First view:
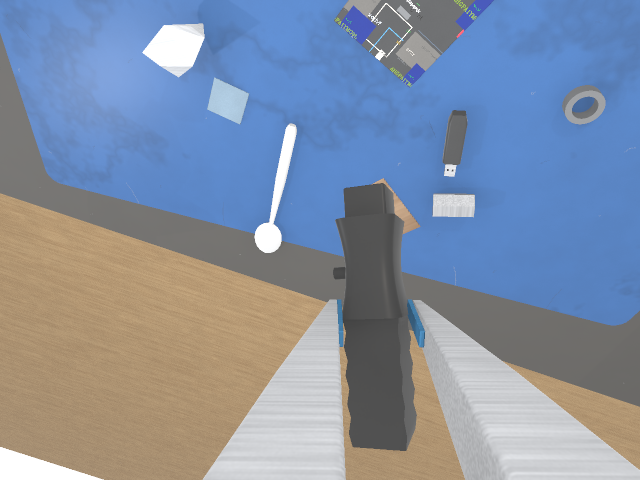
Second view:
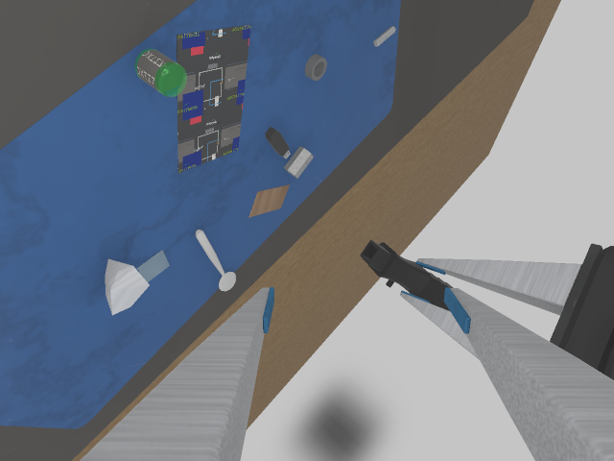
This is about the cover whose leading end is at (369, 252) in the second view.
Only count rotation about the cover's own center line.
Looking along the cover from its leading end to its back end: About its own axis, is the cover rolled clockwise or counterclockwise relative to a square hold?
Clockwise
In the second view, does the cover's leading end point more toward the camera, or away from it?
Toward
